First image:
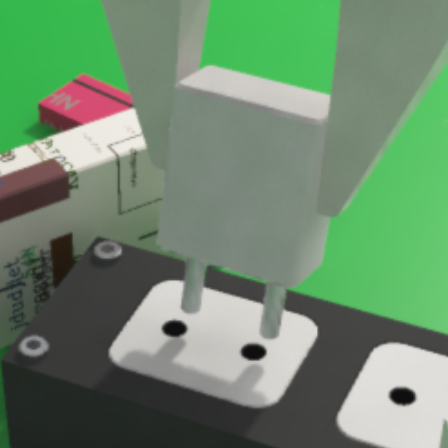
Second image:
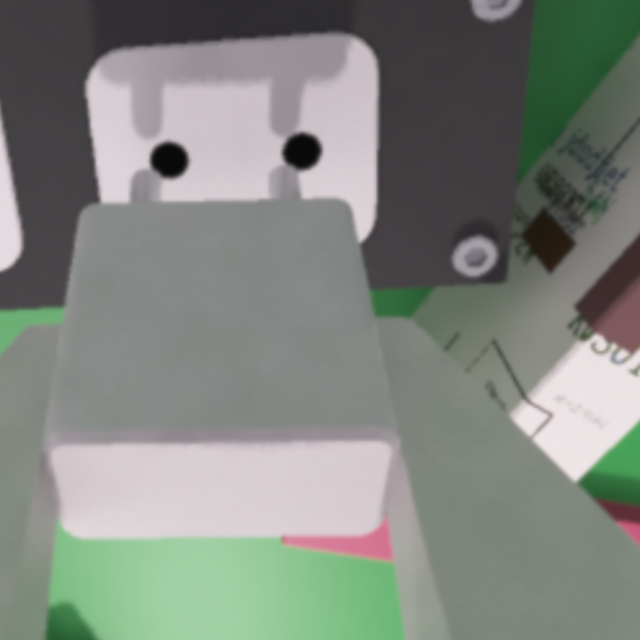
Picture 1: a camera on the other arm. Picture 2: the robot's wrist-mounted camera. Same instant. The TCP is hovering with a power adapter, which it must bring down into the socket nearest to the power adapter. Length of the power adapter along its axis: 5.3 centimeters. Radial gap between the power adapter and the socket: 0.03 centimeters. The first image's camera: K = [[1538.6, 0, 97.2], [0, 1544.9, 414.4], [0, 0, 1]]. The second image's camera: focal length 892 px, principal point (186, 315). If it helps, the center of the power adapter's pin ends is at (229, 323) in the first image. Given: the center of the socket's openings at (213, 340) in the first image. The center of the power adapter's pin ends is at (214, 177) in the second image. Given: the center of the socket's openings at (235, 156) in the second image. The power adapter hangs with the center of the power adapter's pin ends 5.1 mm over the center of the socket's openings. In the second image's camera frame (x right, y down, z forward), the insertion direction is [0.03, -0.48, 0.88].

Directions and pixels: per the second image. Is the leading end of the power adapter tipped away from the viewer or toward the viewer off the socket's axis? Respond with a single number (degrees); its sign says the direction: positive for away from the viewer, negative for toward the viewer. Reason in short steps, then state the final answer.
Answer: Leading end at (214, 177)
50 mm back along its center line: (220, 470)
If it were straight, that would be at (213, 368)
The difference has a component of 113.1 px away from the viewer
At about 8.74 px/mm, that's 113.1 / 8.74 = 12.9 mm
Its rear end leans asin(12.9 / 50) = 15° that way, so its leading end points toward the viewer
=> -15
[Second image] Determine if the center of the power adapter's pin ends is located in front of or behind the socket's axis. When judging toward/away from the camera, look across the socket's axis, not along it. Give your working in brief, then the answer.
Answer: The second image: leading end at (214, 177), socket at (235, 156)
The first image: leading end at (229, 323), socket at (213, 340)
Let g be the gap along the axis, d the offset away from the second image's camera, and s the offset to the right in the second image
s ≈ -3.0 mm
In the second image it looks 2.7 mm out along the axis: 0.32 g + 0.95 d + 0.03 s = 2.7
In the first image it looks 3.8 mm out along the axis: 0.75 g + 0.61 d + 0.27 s = 3.8
Solving: g = 5.2 mm, d = 1.2 mm
=> Behind
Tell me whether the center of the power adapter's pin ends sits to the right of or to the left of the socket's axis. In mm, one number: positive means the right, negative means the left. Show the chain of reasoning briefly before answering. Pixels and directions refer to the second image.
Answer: Leading end at (214, 177), socket at (235, 156)
Gap along the axis ≈ 5.1 mm
Pushed straight in, it lands at (214, 165)
Its miss has a component of 20.9 px to the left
Scale that way ≈ 6.97 px/mm
Offset = 20.9 / 6.97 = 3.0 mm
=> -3.0
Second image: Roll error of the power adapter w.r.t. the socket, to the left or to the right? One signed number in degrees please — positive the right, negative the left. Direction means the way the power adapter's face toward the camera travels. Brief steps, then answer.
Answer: Across its leading end, its midline runs from (131, 179) to (298, 175)
Matched to the socket, that would run from (131, 183) to (298, 172)
So it's rolled about 3° to the right
=> +3
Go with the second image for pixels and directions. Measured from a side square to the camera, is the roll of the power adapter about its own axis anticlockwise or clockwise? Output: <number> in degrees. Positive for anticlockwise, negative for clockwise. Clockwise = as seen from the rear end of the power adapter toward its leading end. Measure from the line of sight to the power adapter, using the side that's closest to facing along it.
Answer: 0
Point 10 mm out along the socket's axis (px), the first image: (214, 305)
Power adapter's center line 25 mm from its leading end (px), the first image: (244, 217)
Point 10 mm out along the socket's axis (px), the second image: (236, 180)
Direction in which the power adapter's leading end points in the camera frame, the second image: [0.01, -0.69, 0.73]
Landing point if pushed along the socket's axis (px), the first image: (228, 340)
